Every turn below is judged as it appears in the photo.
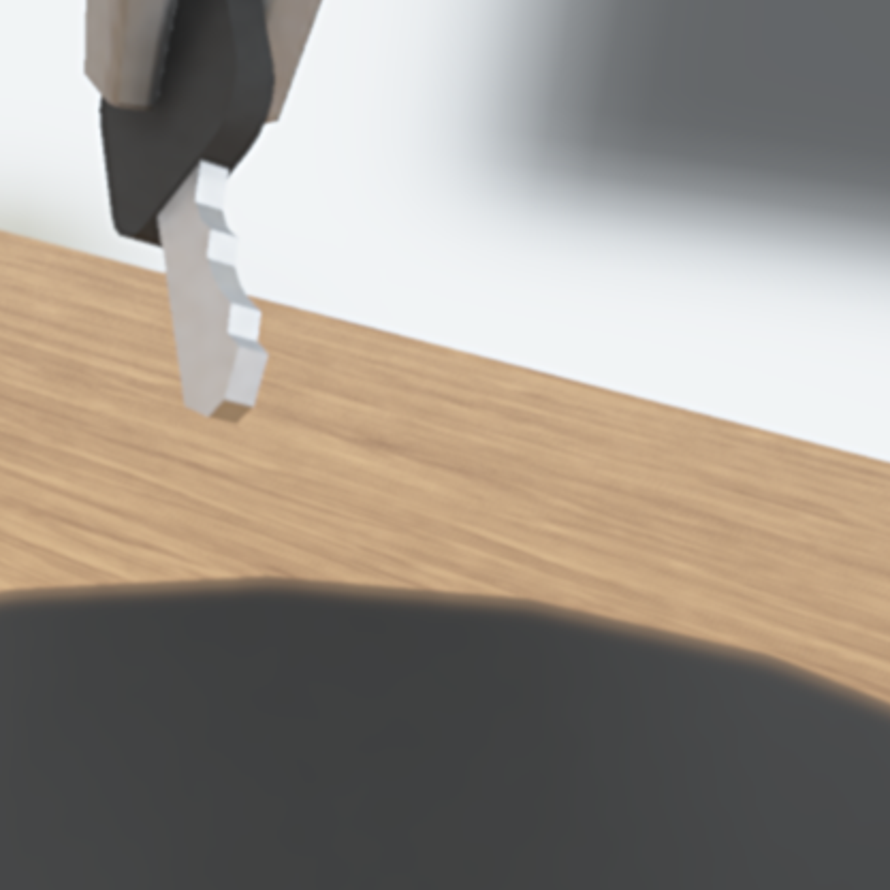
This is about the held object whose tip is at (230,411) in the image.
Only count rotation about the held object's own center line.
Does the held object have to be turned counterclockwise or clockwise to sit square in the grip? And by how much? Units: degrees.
14 deg counterclockwise
